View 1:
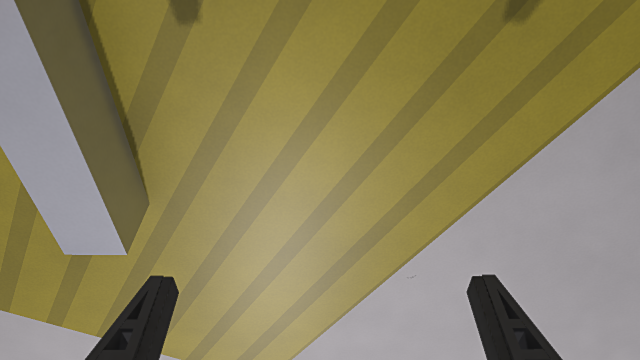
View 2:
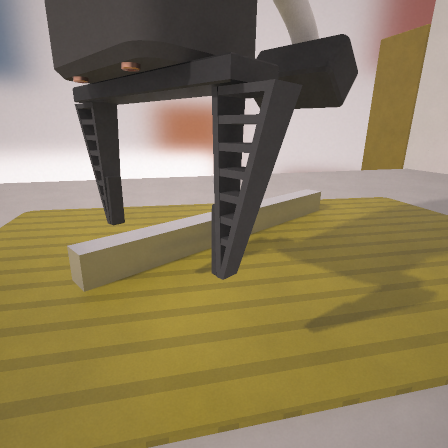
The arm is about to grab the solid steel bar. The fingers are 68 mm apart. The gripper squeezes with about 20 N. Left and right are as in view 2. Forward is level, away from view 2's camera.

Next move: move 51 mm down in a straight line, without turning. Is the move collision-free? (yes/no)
no
